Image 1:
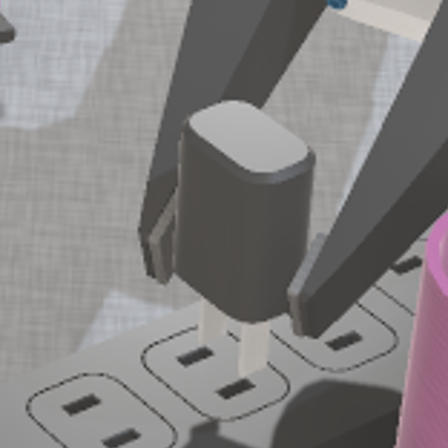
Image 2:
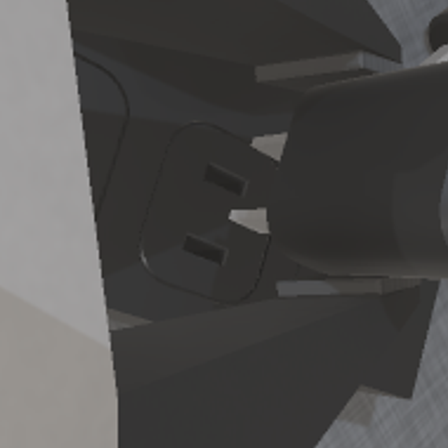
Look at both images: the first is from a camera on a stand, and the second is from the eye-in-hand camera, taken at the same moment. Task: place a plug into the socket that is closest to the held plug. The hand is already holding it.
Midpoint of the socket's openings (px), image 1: (215,372)
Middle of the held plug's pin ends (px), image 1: (231,354)
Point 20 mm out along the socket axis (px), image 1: (223,294)
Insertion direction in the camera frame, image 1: [-0.02, 0.87, 0.50]
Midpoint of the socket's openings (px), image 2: (216,214)
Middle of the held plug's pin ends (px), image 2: (255,185)
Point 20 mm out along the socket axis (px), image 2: (284,210)
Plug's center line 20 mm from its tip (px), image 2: (333,180)
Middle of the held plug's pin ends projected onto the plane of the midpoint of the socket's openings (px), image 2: (228,188)
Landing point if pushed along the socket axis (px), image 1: (228,387)
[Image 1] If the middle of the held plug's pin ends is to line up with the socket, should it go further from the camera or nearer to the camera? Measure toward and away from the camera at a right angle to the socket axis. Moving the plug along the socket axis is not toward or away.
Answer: Further
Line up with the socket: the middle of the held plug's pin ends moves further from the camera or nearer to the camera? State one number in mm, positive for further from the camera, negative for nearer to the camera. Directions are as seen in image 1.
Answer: +4
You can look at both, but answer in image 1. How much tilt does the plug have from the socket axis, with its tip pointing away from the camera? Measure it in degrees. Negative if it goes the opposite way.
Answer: +1
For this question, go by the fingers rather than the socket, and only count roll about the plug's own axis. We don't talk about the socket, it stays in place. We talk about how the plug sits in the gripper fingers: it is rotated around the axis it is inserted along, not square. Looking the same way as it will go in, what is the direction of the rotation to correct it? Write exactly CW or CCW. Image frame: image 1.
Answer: CCW
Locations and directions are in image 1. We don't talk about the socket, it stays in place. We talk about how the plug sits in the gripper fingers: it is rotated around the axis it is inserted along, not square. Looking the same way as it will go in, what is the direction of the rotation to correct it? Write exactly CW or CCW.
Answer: CCW
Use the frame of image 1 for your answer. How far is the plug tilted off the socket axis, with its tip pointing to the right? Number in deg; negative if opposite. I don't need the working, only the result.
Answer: +2
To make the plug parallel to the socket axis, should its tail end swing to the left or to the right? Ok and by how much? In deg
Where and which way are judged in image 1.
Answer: Right, 2°
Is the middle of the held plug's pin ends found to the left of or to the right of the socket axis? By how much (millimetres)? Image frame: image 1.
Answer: Right, 3 mm
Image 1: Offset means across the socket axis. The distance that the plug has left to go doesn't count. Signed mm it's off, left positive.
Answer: -3 mm
